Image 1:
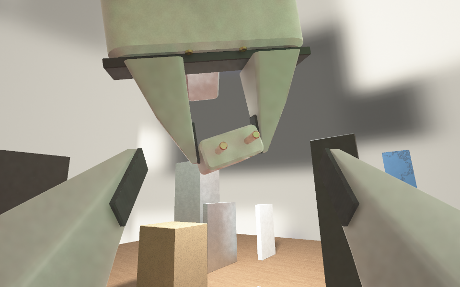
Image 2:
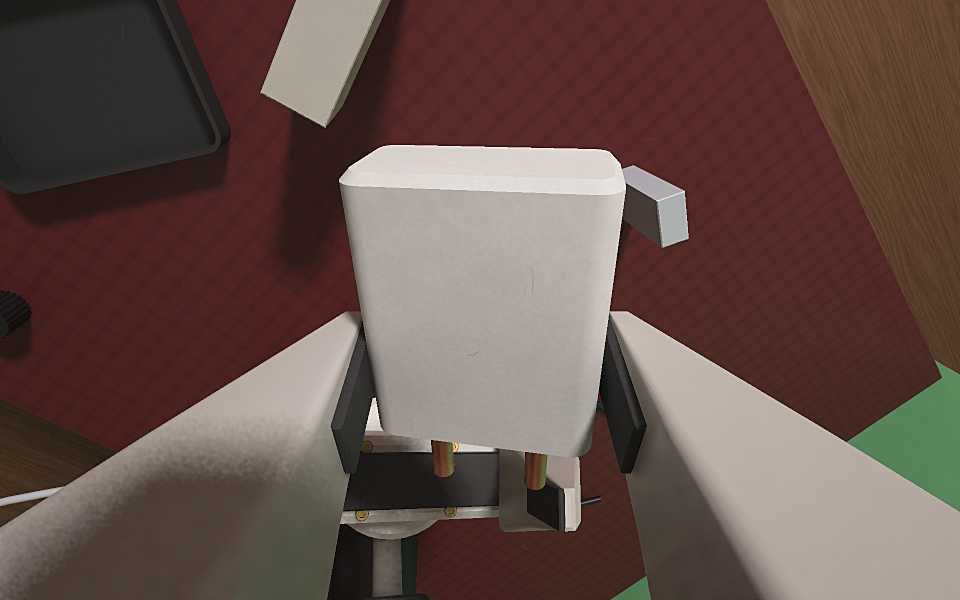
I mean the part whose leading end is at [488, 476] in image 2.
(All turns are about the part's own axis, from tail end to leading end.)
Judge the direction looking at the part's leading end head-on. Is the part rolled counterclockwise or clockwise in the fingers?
Counterclockwise

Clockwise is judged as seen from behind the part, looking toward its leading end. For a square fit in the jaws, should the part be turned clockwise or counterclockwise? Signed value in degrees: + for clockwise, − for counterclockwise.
-10

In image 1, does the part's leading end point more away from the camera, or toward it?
Toward

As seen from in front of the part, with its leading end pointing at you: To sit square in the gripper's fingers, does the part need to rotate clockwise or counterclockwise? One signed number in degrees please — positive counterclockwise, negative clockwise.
-10
